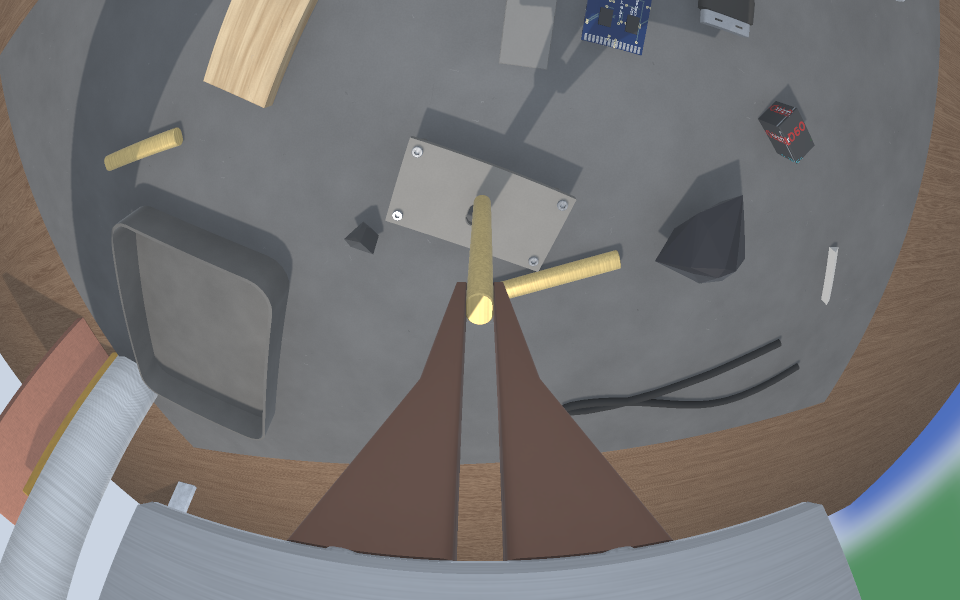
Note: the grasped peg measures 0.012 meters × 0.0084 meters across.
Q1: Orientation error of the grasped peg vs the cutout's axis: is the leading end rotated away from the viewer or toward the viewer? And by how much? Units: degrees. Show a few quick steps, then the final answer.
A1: If it were straight, the grasped peg would be seen about 22° from end-on
It's seen about 22° from end-on
Its tail end leans 22 - 22 = 0°
Answer: 0°
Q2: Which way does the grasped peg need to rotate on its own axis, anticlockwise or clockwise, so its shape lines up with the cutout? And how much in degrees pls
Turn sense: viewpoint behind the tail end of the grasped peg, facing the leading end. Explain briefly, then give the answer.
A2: Across its leading end, its midline runs from (474, 206) to (490, 206)
Matched to the cutout, that would run from (474, 203) to (489, 208)
So it's rolled about 21° anticlockwise
Answer: clockwise, 21°
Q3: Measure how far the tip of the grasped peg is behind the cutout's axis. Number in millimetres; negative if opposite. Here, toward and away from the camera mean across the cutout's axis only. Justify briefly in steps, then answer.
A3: Leading end at (482, 206), cutout at (475, 215)
Gap along the axis ≈ 3.9 mm
Pushed straight in, it lands at (482, 203)
Its miss has a component of 12.5 px toward the viewer
Scale that way ≈ 1.84 px/mm
Offset = 12.5 / 1.84 = 6.8 mm
Answer: -6.8
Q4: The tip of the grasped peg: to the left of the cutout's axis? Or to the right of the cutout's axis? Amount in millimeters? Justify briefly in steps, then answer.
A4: Leading end at (482, 206), cutout at (475, 215)
Gap along the axis ≈ 3.9 mm
Pushed straight in, it lands at (482, 203)
Its miss has a component of 5.9 px to the right
Scale that way ≈ 2.01 px/mm
Offset = 5.9 / 2.01 = 2.9 mm
Answer: right, 2.9 mm
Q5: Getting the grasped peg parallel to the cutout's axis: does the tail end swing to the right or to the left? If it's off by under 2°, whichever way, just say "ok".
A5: ok
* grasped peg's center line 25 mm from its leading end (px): (481, 227)
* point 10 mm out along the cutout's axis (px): (475, 223)
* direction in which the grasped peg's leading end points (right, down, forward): [0.01, -0.59, 0.81]
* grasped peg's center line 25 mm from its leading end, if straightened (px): (481, 227)
